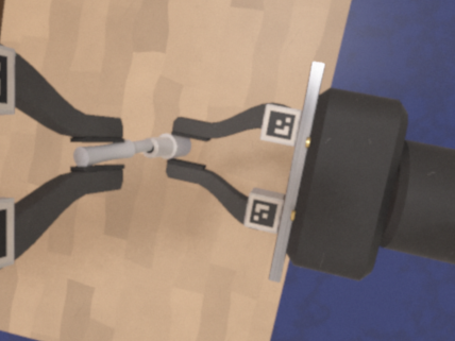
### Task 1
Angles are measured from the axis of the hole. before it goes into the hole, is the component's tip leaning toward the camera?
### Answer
yes
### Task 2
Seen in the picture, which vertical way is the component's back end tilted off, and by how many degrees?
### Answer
Down, 4°
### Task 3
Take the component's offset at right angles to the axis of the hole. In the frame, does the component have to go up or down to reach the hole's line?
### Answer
It has to go down in the frame.
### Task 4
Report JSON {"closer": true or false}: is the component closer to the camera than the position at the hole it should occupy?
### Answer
{"closer": true}
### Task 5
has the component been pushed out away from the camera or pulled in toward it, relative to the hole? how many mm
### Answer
pulled in toward the camera, 13.4 mm
